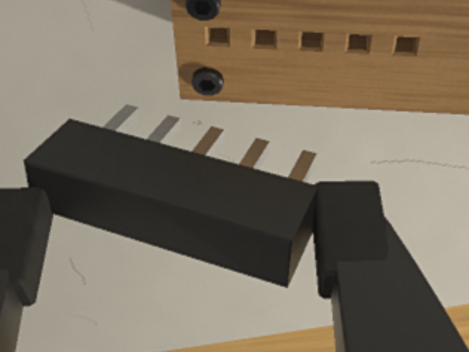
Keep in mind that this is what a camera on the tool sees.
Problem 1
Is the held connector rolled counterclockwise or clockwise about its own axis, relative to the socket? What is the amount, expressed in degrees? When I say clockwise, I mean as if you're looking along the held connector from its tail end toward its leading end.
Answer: 0 degrees
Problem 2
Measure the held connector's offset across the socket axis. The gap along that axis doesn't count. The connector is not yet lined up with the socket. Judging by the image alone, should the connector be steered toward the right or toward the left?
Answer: Toward the right
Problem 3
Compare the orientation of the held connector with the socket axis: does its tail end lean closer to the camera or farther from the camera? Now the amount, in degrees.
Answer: 11 degrees closer
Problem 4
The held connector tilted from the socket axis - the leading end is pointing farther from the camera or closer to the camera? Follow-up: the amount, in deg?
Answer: 11 degrees farther
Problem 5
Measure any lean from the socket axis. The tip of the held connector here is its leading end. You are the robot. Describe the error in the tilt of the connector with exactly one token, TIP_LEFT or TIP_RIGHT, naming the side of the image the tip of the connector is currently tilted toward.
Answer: TIP_RIGHT
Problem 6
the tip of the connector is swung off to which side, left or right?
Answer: right
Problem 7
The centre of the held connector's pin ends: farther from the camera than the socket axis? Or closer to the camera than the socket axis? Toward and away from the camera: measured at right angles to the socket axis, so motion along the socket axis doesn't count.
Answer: farther
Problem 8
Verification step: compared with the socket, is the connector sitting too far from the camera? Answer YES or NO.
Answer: YES
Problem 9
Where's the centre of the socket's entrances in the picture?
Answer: x=311, y=41
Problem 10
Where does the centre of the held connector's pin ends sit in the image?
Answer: x=217, y=133
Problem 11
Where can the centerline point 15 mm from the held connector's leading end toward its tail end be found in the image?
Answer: x=177, y=186
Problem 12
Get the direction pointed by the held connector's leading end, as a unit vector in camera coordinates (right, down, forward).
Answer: [0.35, -0.50, 0.79]
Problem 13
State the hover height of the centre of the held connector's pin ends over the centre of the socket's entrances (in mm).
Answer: 13.6
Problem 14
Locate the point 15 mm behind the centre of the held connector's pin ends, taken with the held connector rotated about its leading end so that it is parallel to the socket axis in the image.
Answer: x=206, y=205
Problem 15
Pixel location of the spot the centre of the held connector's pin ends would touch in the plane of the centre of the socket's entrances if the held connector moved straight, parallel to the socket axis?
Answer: x=226, y=79
